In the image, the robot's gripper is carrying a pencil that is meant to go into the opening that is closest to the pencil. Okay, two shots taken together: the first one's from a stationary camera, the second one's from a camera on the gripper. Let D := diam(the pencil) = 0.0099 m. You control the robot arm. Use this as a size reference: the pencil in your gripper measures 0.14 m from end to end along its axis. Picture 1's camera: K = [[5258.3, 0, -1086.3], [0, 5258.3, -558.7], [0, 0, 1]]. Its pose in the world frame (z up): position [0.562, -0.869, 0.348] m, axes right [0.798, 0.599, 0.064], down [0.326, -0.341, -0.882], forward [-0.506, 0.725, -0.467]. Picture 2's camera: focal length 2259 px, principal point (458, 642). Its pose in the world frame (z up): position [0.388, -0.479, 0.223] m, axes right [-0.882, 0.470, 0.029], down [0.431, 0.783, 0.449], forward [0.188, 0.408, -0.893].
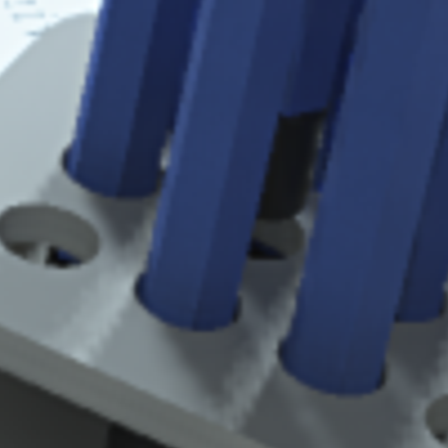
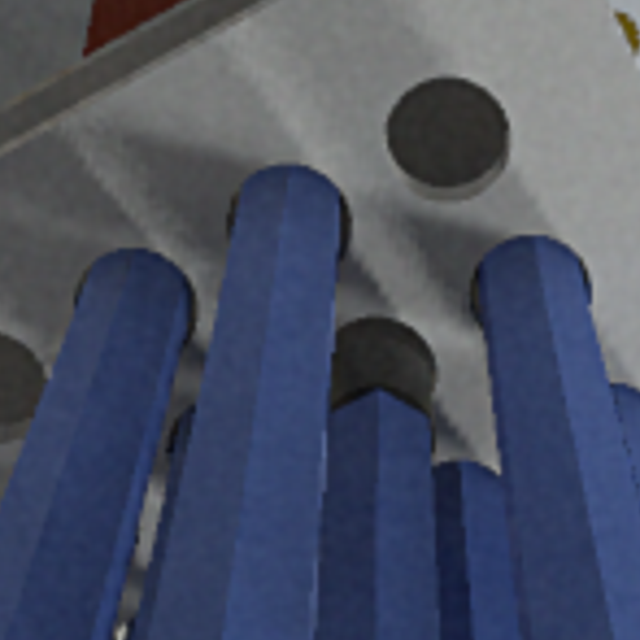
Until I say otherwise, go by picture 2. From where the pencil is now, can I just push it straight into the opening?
Yes. It's lined up and straight, so slide it straight in.
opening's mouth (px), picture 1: (251, 228)
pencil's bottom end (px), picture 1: (256, 200)
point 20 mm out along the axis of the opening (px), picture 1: (287, 69)
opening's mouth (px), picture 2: (376, 374)
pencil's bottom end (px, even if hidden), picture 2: (377, 386)
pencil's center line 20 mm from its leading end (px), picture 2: (377, 472)
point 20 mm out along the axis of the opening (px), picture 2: (375, 457)
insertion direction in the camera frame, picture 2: [-0.03, -0.45, 0.89]
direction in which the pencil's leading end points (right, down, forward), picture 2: [-0.03, -0.45, 0.89]
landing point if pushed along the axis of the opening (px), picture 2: (377, 373)
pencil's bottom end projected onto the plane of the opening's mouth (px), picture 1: (250, 227)
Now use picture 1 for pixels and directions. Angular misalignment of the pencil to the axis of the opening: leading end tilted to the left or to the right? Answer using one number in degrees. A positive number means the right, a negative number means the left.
0.0
